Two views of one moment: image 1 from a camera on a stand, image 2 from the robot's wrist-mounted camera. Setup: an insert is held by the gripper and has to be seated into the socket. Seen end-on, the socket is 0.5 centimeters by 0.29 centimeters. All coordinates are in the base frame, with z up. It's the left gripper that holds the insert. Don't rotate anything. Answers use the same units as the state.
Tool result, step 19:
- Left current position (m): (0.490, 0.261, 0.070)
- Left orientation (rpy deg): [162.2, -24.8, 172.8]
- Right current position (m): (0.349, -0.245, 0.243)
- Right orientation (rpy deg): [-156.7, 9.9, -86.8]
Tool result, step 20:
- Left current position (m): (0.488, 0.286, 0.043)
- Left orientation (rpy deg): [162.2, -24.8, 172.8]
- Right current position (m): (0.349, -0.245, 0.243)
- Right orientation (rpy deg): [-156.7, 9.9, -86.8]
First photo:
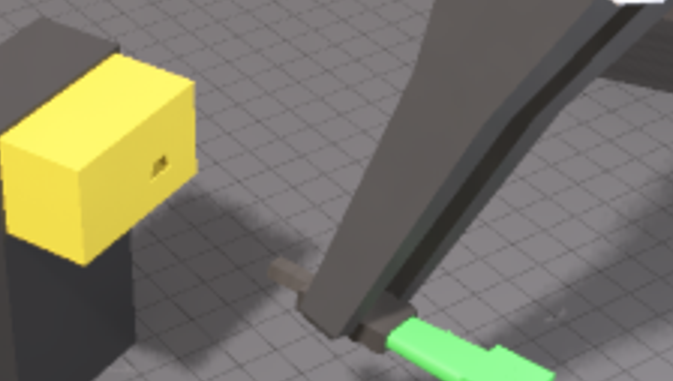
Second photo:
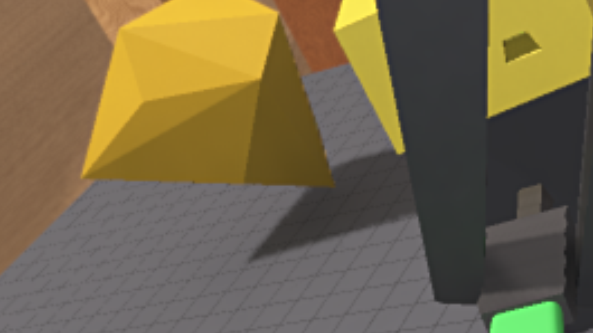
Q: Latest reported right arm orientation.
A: [-156.7, 9.9, -86.8]
